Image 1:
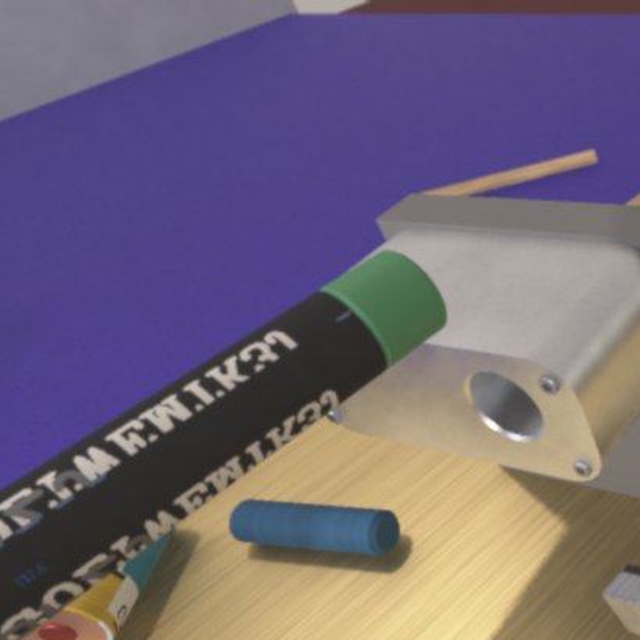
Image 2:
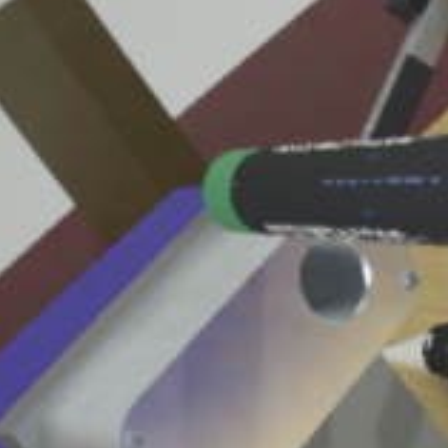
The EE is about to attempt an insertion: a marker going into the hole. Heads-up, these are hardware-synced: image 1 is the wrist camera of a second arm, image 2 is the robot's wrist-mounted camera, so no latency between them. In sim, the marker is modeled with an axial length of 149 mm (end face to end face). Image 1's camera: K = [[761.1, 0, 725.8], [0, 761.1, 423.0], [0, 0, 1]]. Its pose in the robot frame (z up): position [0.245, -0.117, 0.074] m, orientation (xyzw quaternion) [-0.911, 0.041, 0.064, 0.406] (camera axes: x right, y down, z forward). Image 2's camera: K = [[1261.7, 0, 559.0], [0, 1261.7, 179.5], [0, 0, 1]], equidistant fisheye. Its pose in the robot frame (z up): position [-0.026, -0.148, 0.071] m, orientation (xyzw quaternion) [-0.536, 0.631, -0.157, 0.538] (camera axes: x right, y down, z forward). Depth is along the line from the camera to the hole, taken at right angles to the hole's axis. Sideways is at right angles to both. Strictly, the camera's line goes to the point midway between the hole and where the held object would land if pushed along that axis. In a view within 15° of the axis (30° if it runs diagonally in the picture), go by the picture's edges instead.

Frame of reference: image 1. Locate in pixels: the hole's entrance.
[504, 407]
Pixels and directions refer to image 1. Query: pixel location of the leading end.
[416, 288]
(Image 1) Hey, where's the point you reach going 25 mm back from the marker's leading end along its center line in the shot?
[301, 366]
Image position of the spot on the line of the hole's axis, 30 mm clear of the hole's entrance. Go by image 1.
[411, 512]
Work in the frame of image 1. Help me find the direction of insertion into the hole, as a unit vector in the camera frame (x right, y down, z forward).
[0.38, -0.66, 0.65]
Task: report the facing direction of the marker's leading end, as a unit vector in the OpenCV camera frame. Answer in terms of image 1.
[0.55, -0.63, 0.56]
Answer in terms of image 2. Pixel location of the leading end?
[239, 191]
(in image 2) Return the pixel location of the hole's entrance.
[334, 278]
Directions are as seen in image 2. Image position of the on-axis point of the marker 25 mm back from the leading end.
[290, 191]
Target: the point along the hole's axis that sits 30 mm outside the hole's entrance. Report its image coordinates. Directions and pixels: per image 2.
[421, 267]
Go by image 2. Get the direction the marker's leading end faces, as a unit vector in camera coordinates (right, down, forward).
[-0.61, 0.01, 0.79]
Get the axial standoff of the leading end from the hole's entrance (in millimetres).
1.6
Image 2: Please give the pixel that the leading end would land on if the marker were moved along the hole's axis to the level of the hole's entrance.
[235, 192]
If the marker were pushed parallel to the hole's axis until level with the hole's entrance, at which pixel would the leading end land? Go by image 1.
[421, 283]
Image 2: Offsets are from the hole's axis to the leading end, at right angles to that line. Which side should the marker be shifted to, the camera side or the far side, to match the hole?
The far side, 21.0 mm.
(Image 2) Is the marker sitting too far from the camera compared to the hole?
No
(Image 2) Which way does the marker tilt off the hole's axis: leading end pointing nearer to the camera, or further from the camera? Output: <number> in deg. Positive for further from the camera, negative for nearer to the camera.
9
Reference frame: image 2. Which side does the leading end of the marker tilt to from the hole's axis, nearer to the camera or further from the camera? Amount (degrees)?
9° further
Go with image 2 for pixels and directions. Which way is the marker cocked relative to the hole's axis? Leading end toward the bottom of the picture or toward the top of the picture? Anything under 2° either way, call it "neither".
up
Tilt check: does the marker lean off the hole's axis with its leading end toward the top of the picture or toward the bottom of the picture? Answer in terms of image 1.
down
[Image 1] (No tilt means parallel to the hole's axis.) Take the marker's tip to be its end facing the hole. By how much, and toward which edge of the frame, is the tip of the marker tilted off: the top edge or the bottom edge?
6° toward the bottom edge
